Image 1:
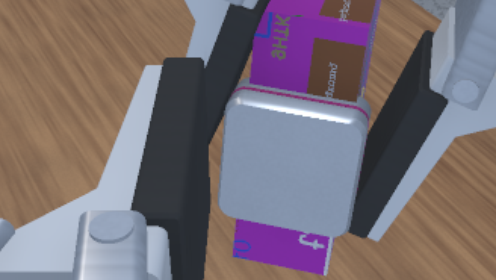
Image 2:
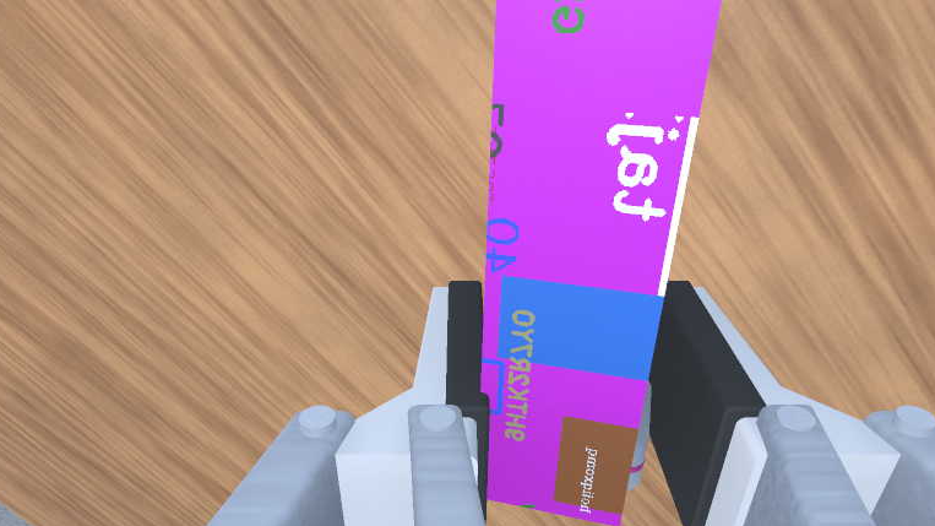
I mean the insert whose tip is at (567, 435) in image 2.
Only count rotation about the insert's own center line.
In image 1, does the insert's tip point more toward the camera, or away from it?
Toward
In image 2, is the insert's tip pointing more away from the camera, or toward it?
Away
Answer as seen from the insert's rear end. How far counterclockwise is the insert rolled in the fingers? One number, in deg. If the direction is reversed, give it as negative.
-16
